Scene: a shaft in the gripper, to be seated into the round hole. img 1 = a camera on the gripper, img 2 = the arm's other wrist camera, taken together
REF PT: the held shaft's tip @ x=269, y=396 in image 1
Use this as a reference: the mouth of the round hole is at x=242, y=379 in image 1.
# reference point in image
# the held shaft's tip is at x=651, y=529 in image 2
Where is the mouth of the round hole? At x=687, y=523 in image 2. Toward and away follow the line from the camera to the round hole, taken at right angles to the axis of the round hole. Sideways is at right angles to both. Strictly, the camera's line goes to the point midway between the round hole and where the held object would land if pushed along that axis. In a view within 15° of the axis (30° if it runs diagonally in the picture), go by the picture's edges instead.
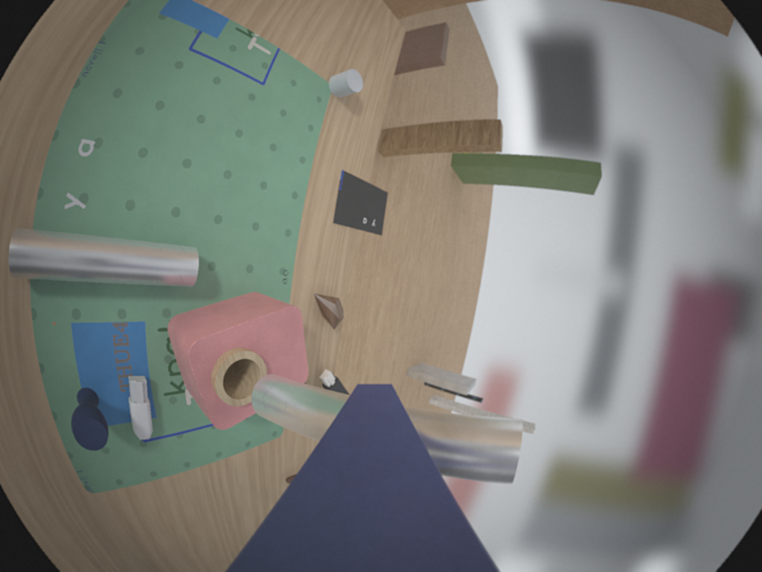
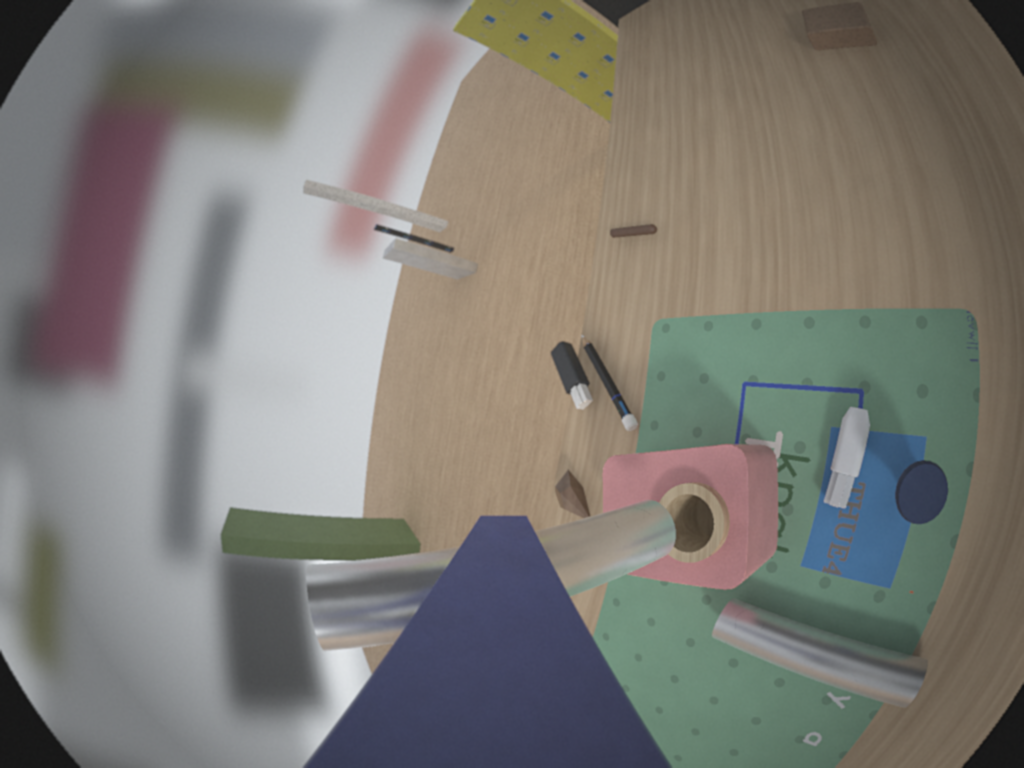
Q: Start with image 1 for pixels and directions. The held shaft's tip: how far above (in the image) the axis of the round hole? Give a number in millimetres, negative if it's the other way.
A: +2.3
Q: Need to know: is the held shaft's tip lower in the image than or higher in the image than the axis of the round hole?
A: Higher
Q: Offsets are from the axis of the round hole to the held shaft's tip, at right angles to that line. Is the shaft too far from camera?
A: Yes
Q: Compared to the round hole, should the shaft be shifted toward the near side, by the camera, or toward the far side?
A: Toward the near side, 2.5 mm.
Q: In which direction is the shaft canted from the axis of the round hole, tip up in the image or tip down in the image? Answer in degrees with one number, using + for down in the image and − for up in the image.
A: +11
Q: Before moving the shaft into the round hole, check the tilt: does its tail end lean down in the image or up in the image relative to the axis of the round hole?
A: Up
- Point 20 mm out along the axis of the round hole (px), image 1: x=261, y=395
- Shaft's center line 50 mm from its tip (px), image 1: x=349, y=423
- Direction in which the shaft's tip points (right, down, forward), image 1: [-0.91, 0.01, 0.43]
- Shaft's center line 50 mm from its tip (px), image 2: x=539, y=568
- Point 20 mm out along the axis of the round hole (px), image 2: x=662, y=531
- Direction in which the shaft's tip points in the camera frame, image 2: [0.88, -0.02, 0.47]
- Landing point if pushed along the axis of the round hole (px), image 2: x=681, y=521
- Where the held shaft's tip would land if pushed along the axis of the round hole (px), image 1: x=247, y=378
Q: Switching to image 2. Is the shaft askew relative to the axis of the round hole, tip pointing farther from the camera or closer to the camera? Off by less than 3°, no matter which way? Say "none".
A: Closer
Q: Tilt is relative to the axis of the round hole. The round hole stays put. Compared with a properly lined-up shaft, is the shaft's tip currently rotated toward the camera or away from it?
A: The tip is rotated 10° toward the camera.
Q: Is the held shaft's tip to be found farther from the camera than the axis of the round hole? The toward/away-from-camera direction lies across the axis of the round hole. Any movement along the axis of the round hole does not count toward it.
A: Yes
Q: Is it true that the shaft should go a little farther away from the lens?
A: No
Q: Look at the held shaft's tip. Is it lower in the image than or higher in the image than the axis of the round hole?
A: Higher
